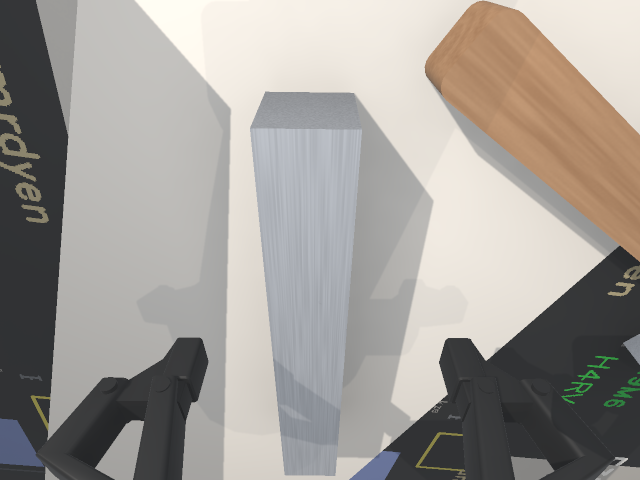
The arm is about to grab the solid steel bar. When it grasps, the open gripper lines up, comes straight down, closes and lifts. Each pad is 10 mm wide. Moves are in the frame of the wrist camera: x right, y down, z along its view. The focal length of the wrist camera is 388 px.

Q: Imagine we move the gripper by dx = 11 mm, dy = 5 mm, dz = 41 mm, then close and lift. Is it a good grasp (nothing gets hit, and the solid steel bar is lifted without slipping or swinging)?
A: Yes
